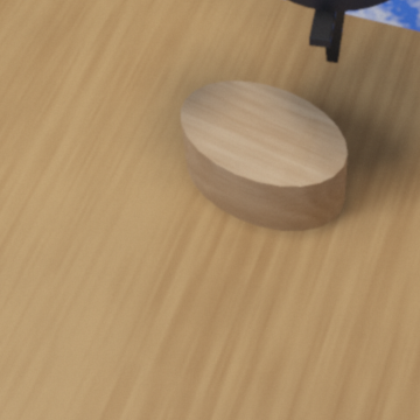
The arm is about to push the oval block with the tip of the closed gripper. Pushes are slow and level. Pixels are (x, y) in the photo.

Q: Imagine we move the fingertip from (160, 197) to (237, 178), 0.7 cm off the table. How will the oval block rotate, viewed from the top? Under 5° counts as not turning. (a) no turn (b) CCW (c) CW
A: a

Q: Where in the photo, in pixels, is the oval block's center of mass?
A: (263, 155)

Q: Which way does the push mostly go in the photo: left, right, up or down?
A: right
